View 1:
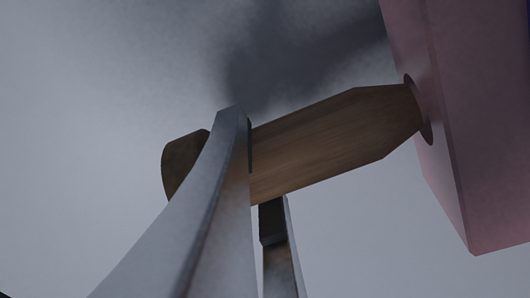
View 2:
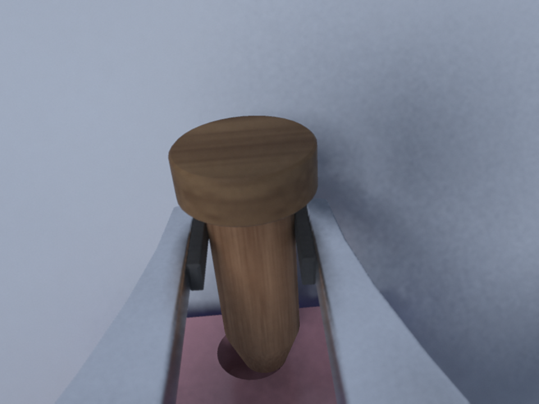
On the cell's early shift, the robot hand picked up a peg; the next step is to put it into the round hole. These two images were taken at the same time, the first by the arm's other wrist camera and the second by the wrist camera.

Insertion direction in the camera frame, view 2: [0.04, 0.84, 0.54]
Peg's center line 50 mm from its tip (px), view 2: (245, 170)
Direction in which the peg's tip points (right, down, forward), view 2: [0.08, 0.84, 0.54]
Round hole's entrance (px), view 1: (417, 109)
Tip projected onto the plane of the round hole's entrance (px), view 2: (265, 358)
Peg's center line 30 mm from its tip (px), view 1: (286, 154)
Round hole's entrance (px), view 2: (252, 350)
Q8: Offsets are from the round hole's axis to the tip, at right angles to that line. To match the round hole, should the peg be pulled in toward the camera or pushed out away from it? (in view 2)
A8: Pushed out
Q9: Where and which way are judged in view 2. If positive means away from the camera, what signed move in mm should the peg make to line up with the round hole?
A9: +2.7 mm
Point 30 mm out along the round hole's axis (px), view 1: (292, 153)
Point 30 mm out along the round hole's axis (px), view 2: (245, 253)
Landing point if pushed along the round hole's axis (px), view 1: (419, 103)
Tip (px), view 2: (265, 355)
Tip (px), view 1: (413, 105)
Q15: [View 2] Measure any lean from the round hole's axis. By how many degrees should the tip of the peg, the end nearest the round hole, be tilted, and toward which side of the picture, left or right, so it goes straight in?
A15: 2° to the left
